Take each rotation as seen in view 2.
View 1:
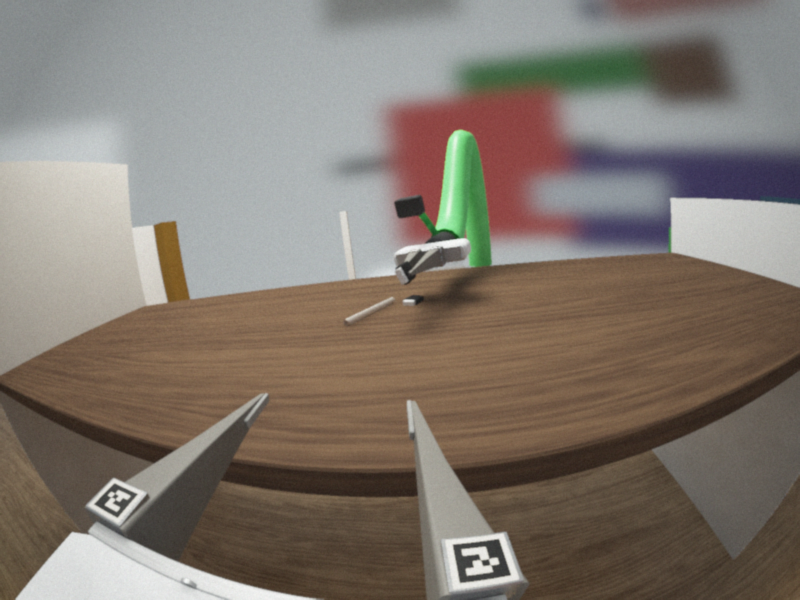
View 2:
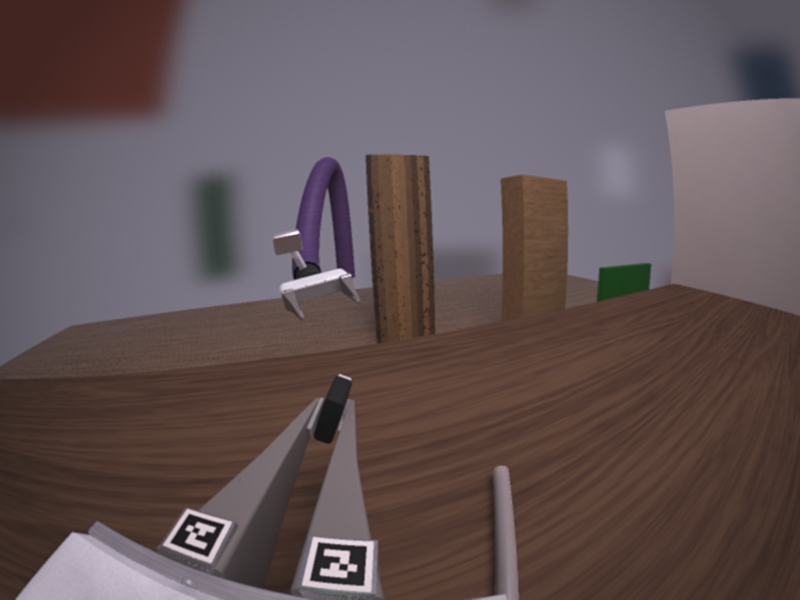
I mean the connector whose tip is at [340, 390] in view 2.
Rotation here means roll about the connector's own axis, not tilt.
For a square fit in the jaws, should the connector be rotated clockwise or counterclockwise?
Counterclockwise
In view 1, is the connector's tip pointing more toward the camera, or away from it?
Toward
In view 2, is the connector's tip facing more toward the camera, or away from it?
Away
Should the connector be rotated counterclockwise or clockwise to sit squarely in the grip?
Counterclockwise
